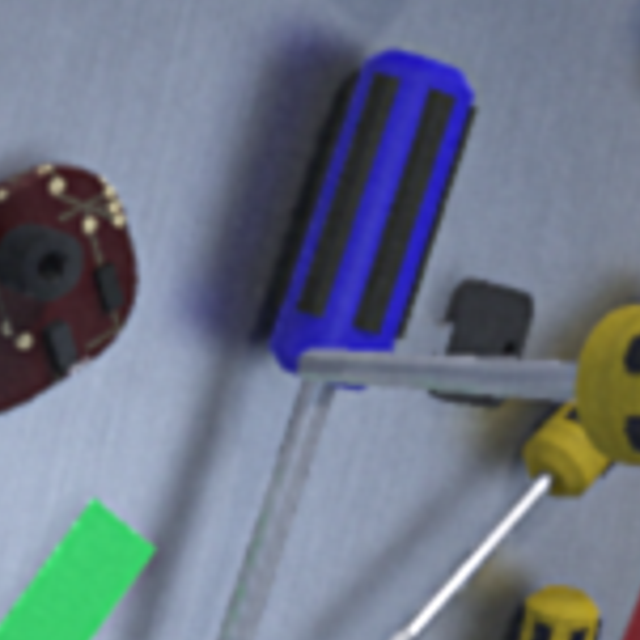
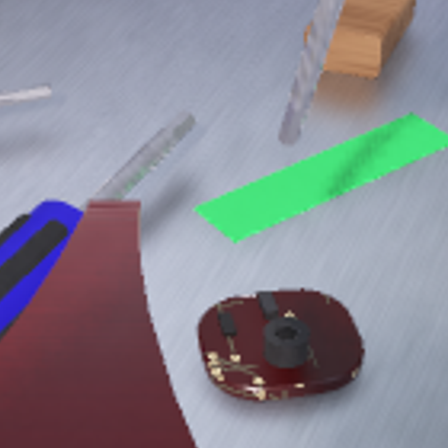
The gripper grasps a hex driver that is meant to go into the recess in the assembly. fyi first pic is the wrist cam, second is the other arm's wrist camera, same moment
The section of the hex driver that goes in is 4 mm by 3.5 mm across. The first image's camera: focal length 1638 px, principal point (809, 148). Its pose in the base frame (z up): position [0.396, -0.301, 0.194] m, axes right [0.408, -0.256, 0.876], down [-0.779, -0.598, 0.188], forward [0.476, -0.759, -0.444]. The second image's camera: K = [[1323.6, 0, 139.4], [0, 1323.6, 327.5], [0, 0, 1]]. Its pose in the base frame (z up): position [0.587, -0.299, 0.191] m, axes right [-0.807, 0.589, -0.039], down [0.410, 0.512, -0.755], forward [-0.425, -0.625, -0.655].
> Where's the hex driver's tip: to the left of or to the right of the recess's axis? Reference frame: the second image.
left
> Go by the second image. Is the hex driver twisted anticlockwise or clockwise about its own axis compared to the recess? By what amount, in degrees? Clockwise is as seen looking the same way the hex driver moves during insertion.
Can't tell exactly from this view: probably between 11° clockwise and 26° anticlockwise. I'd look again from closer, or from another side.
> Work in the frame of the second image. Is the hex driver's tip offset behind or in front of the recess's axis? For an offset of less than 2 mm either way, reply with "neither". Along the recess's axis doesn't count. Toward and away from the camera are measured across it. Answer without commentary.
behind
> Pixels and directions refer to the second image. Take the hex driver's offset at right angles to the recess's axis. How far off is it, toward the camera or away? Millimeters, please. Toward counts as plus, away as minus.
-2.7 mm
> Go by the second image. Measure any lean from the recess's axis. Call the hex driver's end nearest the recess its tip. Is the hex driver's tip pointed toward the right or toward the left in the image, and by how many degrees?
Toward the left, 10°
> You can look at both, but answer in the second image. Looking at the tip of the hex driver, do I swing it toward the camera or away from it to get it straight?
Toward
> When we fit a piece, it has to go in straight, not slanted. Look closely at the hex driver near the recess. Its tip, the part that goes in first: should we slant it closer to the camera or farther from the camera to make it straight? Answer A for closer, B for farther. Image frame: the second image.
A
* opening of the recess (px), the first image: (53, 266)
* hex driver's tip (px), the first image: (309, 365)
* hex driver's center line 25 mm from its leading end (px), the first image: (435, 372)
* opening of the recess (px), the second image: (286, 331)
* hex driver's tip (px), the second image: (287, 139)
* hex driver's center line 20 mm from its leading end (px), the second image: (311, 63)
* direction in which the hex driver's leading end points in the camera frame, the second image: [-0.11, 0.53, 0.84]
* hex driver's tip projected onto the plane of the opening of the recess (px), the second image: (280, 323)
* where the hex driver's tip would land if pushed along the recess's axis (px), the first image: (63, 283)
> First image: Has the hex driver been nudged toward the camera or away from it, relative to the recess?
Away from it
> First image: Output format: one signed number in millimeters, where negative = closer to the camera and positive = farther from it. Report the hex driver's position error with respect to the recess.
2.5
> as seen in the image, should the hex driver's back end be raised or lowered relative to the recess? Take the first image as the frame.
it should be lowered.
